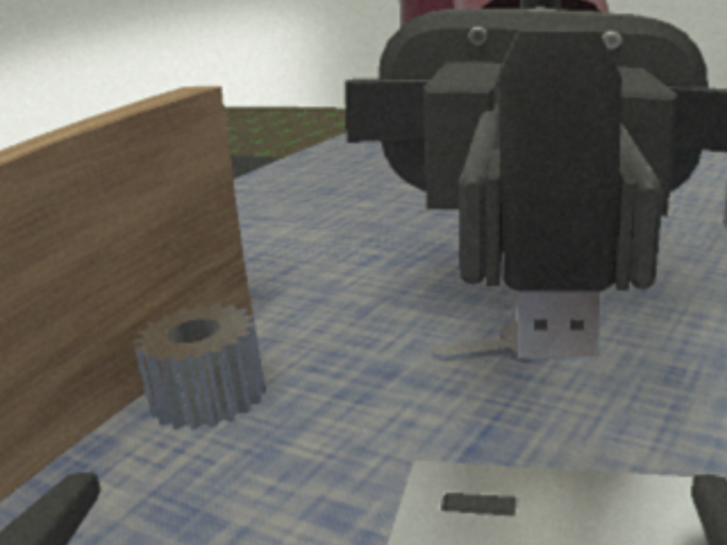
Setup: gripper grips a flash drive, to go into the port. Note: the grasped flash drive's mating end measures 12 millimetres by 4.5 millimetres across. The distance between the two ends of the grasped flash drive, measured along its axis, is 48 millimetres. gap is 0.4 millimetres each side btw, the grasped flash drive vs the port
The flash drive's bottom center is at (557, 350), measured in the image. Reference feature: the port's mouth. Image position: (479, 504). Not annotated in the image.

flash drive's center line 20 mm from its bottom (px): (559, 228)
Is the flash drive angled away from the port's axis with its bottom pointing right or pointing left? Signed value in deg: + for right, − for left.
1
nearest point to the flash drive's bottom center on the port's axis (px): (476, 352)
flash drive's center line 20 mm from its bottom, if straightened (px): (561, 224)
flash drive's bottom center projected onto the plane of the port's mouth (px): (551, 501)
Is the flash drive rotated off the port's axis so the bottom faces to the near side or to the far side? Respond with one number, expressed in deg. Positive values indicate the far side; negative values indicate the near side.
4
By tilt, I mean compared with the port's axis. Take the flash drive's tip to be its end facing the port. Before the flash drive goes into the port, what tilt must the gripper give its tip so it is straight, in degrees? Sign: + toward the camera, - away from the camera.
+4°
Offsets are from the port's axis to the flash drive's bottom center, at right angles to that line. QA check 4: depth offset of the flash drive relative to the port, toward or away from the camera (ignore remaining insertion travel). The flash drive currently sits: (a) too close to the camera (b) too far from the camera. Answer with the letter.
b
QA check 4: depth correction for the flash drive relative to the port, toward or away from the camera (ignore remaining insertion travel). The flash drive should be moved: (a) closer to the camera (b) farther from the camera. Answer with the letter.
a
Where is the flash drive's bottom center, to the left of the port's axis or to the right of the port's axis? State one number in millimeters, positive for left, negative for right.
-12.3
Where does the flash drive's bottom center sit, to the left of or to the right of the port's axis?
right
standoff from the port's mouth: 29.1 mm
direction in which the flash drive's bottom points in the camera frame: [0.04, 0.79, 0.61]
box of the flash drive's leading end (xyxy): [517, 342, 598, 358]
